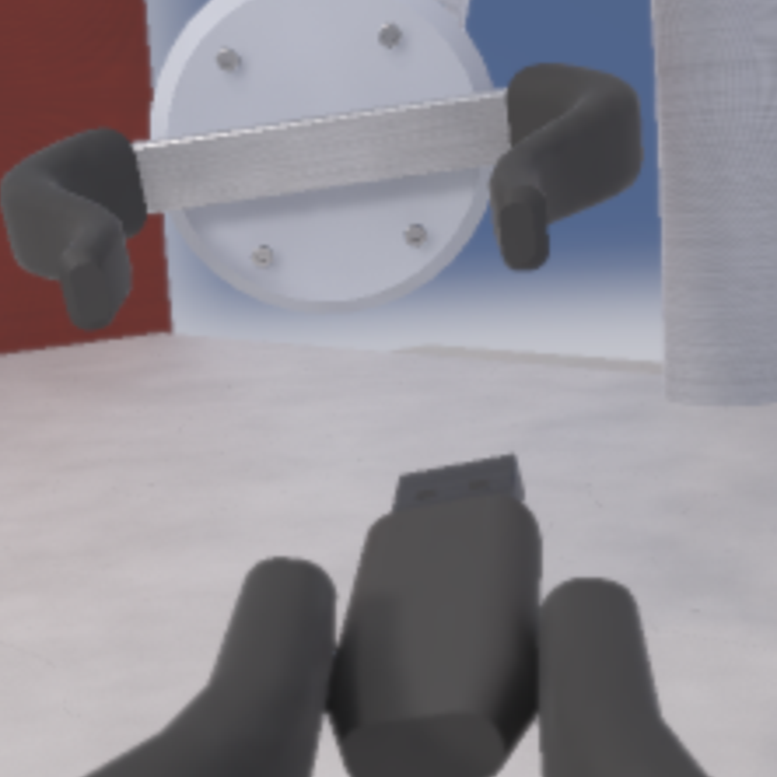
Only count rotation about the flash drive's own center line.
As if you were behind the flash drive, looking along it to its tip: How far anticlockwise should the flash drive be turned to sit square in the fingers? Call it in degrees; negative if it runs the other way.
-17
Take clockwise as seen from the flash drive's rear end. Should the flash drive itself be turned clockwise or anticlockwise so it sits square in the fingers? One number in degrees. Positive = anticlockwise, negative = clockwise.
-17
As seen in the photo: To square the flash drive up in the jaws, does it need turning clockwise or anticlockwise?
clockwise
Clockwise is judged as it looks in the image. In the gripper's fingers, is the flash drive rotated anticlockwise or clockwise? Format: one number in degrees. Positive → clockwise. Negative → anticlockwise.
-17
